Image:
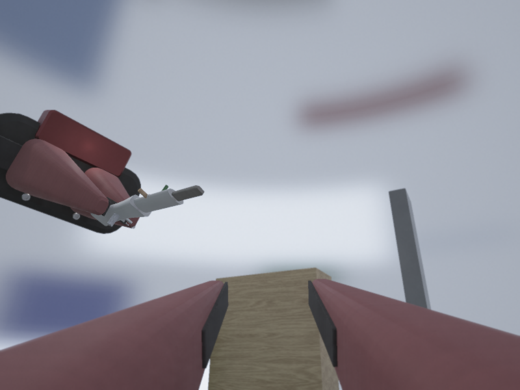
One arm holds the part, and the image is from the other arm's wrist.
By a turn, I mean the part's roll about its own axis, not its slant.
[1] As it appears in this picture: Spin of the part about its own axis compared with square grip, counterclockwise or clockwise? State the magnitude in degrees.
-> 17.1° clockwise
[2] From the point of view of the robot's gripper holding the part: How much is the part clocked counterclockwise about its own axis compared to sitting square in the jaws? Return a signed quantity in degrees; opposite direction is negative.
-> 17.1
